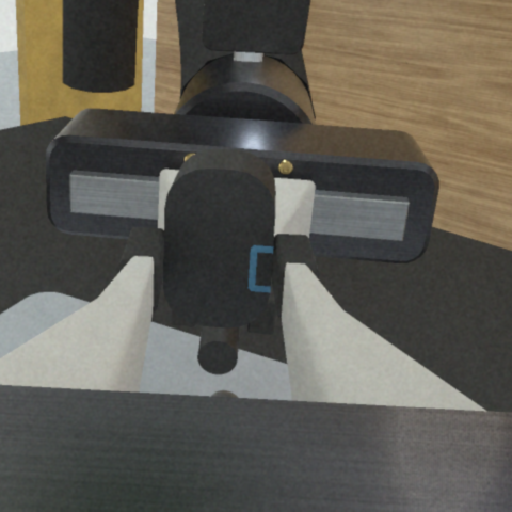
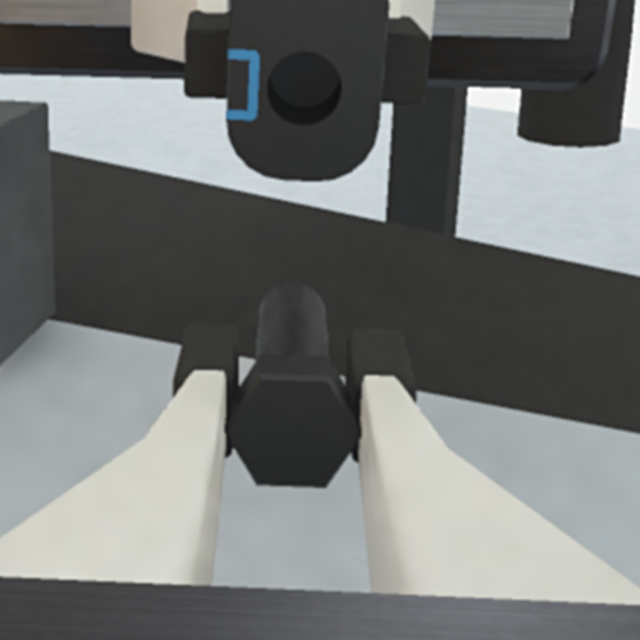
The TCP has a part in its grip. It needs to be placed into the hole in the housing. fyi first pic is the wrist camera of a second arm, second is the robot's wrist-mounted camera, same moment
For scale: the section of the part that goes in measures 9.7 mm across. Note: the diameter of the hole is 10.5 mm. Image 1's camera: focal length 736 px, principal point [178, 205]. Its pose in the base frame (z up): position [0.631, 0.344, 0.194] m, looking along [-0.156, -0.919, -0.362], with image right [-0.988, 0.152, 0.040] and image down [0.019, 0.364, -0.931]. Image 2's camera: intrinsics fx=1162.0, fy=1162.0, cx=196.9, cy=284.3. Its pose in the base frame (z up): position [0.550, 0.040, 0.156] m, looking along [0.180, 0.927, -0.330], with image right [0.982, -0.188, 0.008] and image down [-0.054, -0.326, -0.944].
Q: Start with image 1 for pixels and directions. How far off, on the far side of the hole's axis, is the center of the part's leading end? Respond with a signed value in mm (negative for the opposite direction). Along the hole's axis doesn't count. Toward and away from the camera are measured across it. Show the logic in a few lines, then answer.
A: Image 1: leading end at [217, 358], hole at [223, 238]
Image 2: leading end at [292, 314], hole at [304, 88]
Let g be the gap along the axis, d the offset away from image 1's camera, and s the offset to the right in image 1
s ≈ 3.5 mm
In image 1 it looks -28.6 mm out along the axis: 0.36 g - 0.93 d + 0.03 s = -28.6
In image 2 it looks 32.9 mm out along the axis: 0.21 g + 0.97 d + 0.1 s = 32.9
Solving: g = 4.5 mm, d = 32.6 mm
Answer: 32.6
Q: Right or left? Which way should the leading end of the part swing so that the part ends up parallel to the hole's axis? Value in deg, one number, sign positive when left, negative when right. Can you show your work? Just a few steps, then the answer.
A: Leading end at [217, 358]
10 mm back along its center line: [220, 335]
If it were straight, that would be at [220, 338]
The difference has a component of 1.0 px left
At about 3.95 px/mm, that's 1.0 / 3.95 = 0.3 mm
Its back end leans asin(0.3 / 10) = 2° that way, so its leading end points right
Answer: 2
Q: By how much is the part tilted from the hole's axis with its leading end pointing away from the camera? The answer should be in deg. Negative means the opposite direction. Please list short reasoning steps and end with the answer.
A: Leading end at [217, 358]
10 mm back along its center line: [220, 335]
If it were straight, that would be at [220, 338]
The difference has a component of 2.8 px toward the camera
At about 3.5 px/mm, that's 2.8 / 3.5 = 0.8 mm
Its back end leans asin(0.8 / 10) = 5° that way, so its leading end points away from the camera
Answer: 5
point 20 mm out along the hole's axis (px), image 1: [228, 209]
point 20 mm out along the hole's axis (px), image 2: [302, 123]
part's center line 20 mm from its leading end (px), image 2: [292, 362]
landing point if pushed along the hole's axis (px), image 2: [292, 302]
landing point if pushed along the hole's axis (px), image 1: [215, 367]
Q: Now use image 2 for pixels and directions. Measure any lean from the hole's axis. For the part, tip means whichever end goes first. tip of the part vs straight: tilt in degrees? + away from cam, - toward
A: +5°
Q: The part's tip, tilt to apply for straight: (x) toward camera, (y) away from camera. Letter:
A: x
